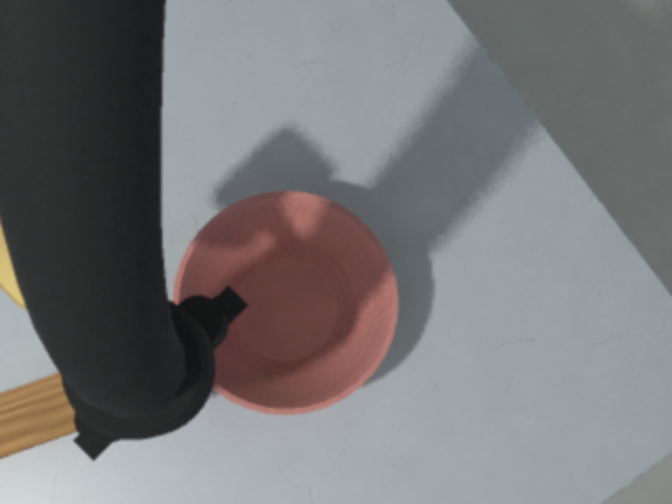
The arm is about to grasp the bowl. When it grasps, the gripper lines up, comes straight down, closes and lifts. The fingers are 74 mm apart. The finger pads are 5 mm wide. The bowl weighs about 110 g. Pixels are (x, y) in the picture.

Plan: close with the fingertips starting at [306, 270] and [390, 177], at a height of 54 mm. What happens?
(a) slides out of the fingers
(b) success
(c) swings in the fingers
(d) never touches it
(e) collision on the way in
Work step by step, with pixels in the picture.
Way in: clear.
Between the pads: nothing. They close 4 mm short of it.
Answer: d
